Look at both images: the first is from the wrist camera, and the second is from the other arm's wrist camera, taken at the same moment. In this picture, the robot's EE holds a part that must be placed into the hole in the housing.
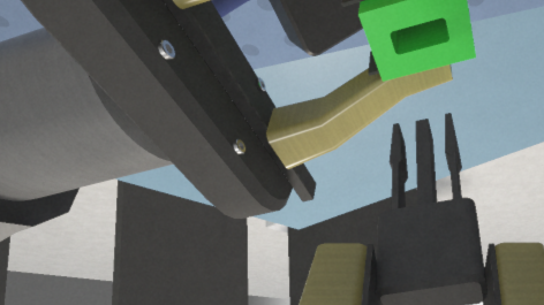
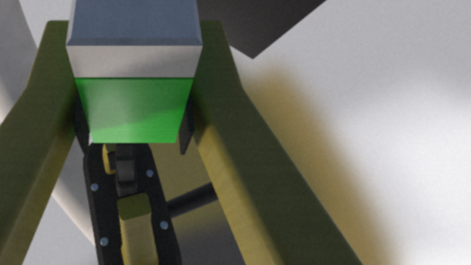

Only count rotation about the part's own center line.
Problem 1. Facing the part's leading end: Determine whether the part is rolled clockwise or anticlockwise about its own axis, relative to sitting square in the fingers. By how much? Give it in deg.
11° clockwise

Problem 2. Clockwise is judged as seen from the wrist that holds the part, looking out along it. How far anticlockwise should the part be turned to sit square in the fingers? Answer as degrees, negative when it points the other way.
-11

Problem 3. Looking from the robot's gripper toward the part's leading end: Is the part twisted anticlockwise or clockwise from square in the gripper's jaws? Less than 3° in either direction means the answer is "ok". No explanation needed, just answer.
Anticlockwise
